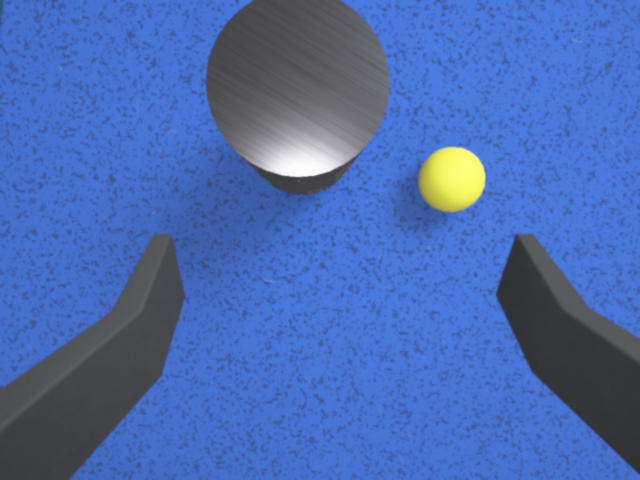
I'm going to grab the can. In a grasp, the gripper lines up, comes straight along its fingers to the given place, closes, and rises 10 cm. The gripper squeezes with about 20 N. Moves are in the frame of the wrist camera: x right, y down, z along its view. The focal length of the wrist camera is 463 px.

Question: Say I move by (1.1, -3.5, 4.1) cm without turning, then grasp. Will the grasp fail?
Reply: Yes

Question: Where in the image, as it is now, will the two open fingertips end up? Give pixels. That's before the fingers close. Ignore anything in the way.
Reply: (243, 161) and (489, 162)

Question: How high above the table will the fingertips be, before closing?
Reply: 12.3 cm

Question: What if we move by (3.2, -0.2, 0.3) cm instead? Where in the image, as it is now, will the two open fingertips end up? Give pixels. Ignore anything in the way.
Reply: (296, 258) and (614, 257)

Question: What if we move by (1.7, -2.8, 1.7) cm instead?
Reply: (252, 172) and (539, 173)
